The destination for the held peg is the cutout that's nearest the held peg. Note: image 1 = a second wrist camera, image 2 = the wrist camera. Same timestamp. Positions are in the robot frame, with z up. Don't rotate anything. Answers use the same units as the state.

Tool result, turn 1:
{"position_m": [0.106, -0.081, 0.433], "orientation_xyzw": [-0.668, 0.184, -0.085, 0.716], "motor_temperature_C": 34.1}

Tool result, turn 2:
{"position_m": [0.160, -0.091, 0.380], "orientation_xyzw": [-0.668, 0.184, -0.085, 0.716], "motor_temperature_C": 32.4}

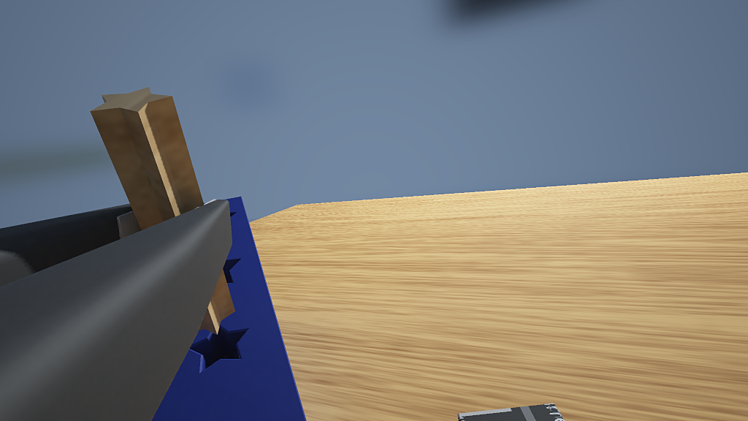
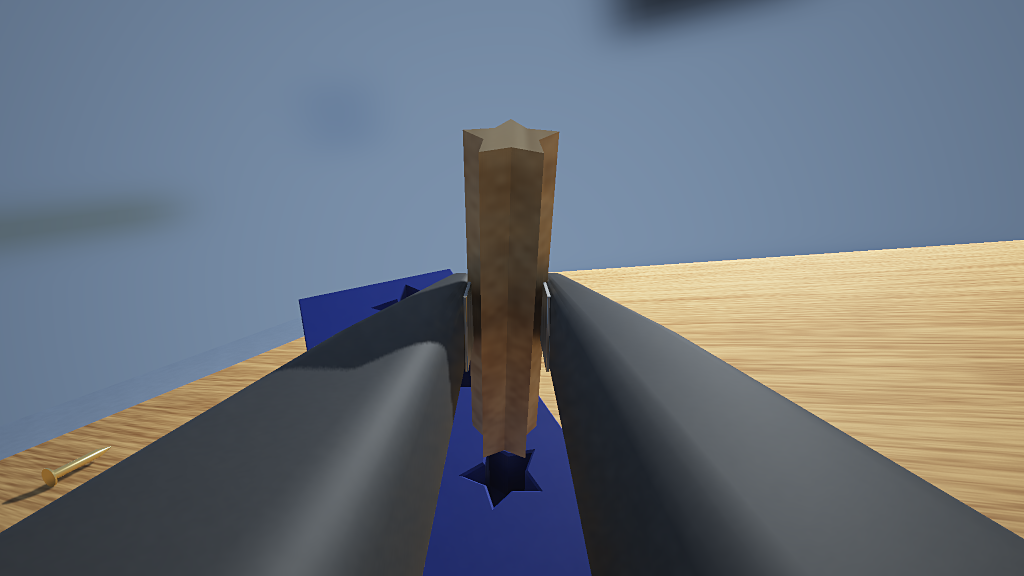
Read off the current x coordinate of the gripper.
0.160

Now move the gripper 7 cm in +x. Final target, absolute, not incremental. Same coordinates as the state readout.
[0.230, -0.091, 0.380]
